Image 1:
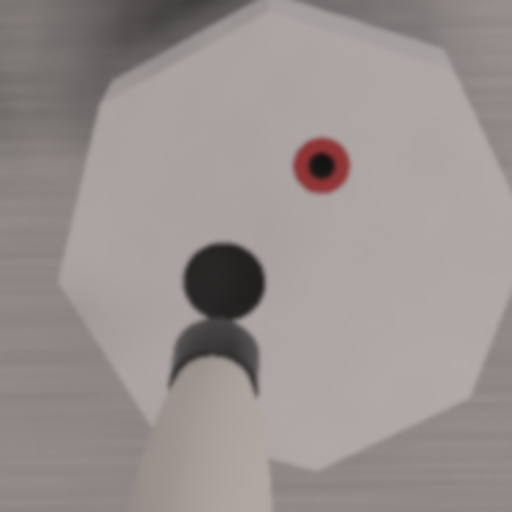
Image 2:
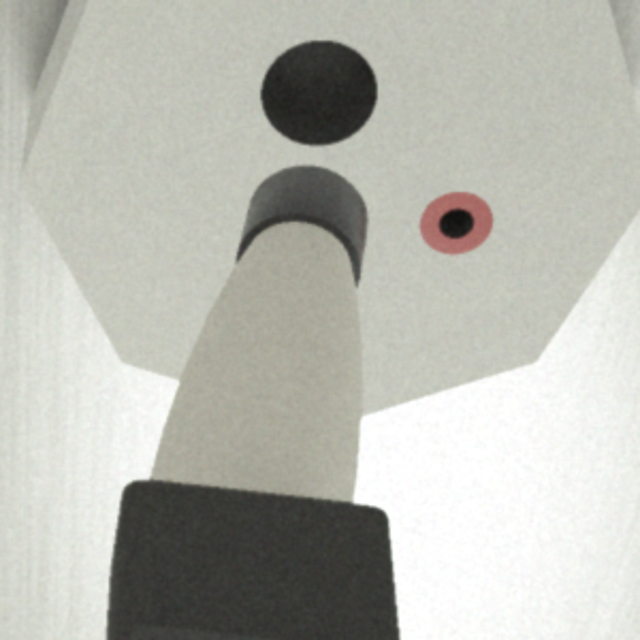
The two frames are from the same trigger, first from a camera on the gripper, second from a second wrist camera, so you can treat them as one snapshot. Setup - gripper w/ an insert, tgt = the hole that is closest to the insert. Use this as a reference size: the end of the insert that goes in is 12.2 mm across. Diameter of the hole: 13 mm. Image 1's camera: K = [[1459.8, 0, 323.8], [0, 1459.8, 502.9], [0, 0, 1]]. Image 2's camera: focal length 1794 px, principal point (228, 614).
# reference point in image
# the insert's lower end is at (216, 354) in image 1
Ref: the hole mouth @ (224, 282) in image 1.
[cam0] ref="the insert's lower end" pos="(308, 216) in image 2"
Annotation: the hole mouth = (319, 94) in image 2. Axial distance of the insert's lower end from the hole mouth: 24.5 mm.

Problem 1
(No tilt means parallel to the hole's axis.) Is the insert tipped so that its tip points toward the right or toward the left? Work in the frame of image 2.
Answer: Its tip points toward the right.
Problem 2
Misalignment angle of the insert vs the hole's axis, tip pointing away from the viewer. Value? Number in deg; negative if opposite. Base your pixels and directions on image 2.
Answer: 2.1
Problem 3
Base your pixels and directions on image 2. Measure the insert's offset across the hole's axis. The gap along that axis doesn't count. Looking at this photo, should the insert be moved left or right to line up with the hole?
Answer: It should be moved right.
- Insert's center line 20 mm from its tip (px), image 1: (209, 432)
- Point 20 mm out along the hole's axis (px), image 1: (218, 329)
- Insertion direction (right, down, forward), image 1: [-0.02, -0.47, 0.88]
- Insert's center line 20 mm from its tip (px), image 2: (284, 331)
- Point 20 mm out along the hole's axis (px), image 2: (326, 194)
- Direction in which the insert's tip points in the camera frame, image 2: [0.14, -0.69, 0.71]
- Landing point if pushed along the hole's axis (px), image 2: (301, 91)
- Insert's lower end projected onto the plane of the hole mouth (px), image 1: (224, 294)
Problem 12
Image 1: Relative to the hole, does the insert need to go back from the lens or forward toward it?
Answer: Forward toward the lens, 2.0 mm.
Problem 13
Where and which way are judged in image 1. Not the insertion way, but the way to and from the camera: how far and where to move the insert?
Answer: 2.0 mm closer to the camera
